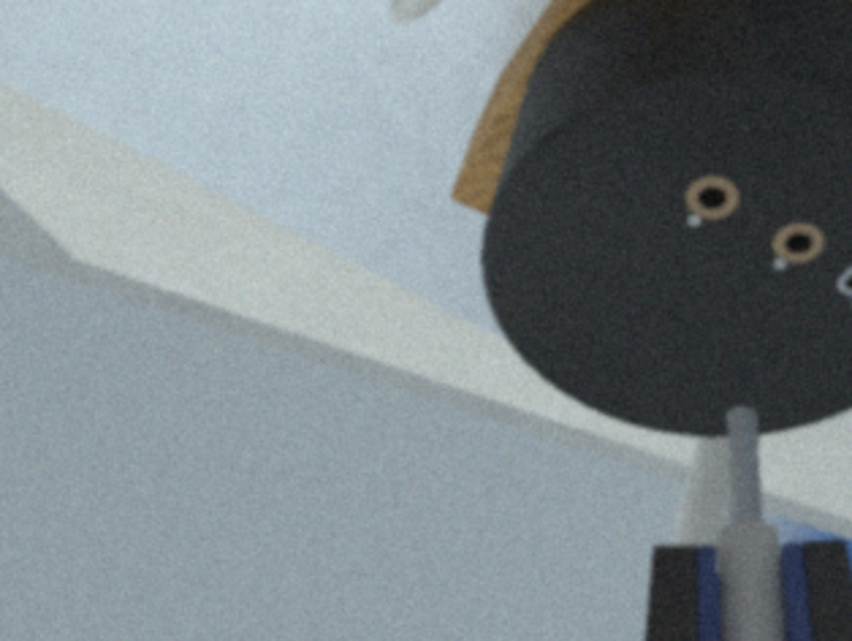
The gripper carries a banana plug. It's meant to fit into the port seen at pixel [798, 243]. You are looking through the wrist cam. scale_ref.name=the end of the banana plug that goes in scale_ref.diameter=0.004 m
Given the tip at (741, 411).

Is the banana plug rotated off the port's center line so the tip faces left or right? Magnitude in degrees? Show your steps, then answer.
Tip at (741, 411)
20 mm back along its center line: (748, 550)
If it were straight, that would be at (748, 542)
The difference has a component of 1.0 px left
At about 8.12 px/mm, that's 1.0 / 8.12 = 0.1 mm
Its rear end leans asin(0.1 / 20) = 0° that way
Answer: 0°

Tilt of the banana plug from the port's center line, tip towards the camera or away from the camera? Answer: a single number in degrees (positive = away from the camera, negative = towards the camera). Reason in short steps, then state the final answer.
If it were straight, the banana plug would be seen about 51° from end-on
It's seen about 57° from end-on
Its rear end leans 57 - 51 = 6° away from the camera, so its tip points towards the camera
Answer: -6

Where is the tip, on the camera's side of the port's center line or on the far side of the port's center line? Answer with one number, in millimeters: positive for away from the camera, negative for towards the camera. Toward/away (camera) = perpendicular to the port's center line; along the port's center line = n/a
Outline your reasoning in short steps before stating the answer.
Tip at (741, 411), port at (798, 243)
Gap along the axis ≈ 32.5 mm
Pushed straight in, it lands at (733, 258)
Its miss has a component of 9.2 px away from the camera
Scale that way ≈ 4.51 px/mm
Offset = 9.2 / 4.51 = 2.0 mm
Answer: 2.0

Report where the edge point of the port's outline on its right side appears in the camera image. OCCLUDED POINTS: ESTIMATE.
(812, 241)

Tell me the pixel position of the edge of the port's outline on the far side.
(799, 253)
